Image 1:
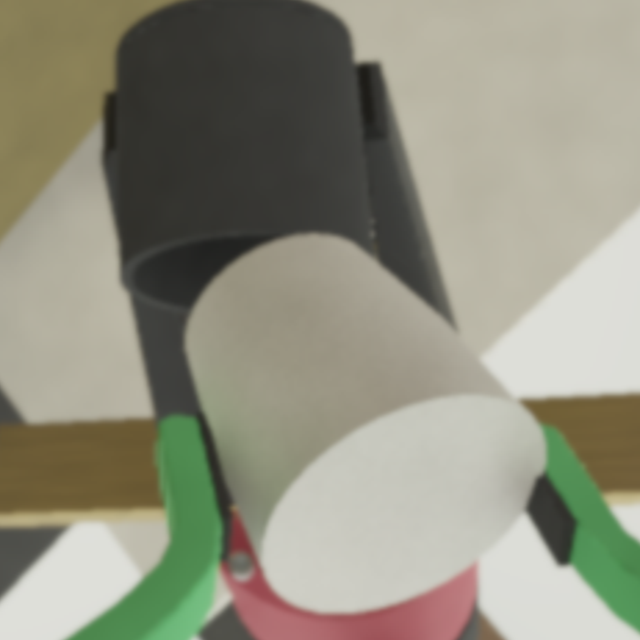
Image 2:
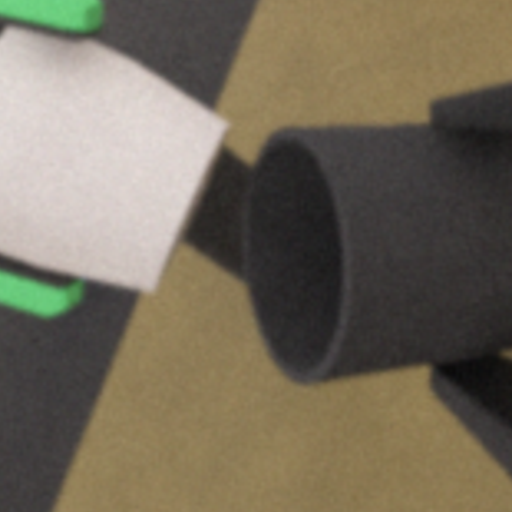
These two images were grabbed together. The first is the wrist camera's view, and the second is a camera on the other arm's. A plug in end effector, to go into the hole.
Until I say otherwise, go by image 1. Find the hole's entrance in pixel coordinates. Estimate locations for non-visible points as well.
[245, 276]

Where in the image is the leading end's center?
[282, 316]

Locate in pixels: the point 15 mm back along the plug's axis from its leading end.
[348, 420]

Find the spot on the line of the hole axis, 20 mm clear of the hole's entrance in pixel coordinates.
[256, 453]

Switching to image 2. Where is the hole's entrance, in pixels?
[290, 253]

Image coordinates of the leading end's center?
[192, 207]

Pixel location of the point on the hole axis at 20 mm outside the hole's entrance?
[116, 269]

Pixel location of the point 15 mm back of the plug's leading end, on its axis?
[75, 157]

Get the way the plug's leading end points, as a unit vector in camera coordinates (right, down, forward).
[0.91, 0.40, 0.05]

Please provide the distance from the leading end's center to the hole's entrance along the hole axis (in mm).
8.2

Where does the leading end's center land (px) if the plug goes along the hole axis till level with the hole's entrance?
[256, 203]

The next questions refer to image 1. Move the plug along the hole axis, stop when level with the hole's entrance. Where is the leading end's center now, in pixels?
[277, 242]

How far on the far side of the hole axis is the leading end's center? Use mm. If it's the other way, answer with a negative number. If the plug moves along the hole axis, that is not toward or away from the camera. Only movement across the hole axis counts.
-10.5

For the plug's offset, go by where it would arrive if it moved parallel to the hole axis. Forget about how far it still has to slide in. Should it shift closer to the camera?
No

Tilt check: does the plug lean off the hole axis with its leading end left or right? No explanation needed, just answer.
left

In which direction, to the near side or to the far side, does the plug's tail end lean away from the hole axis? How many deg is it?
27.1° to the near side

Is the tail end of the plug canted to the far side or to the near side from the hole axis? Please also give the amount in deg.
27.1° to the near side

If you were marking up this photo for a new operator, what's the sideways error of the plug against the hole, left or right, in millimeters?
Right, 3.6 mm

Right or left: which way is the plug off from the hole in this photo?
It's off to the right.

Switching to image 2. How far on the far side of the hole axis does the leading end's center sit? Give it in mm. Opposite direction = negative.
9.2

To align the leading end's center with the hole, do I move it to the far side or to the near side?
near side
